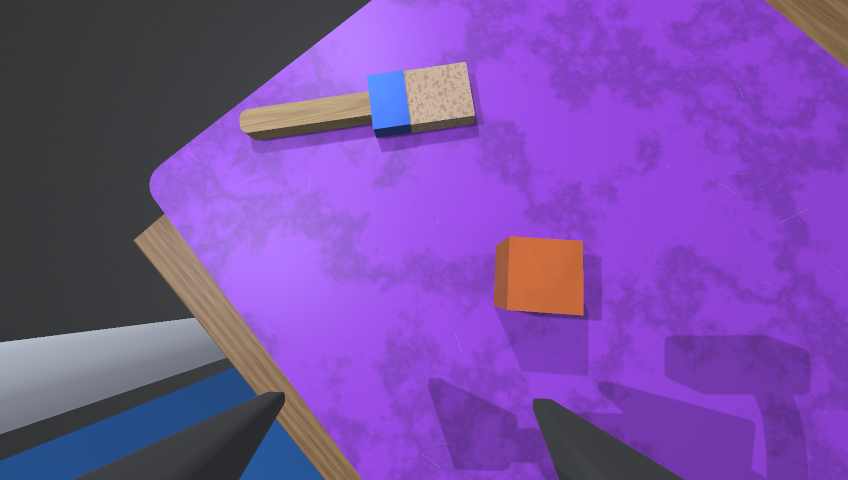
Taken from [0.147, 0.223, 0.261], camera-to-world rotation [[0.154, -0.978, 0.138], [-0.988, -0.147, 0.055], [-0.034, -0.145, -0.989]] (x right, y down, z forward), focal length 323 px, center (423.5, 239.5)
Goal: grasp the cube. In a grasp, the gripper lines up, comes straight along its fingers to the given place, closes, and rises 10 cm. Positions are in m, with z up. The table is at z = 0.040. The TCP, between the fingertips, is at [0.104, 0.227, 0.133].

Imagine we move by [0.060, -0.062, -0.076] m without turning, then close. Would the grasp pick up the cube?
Yes.
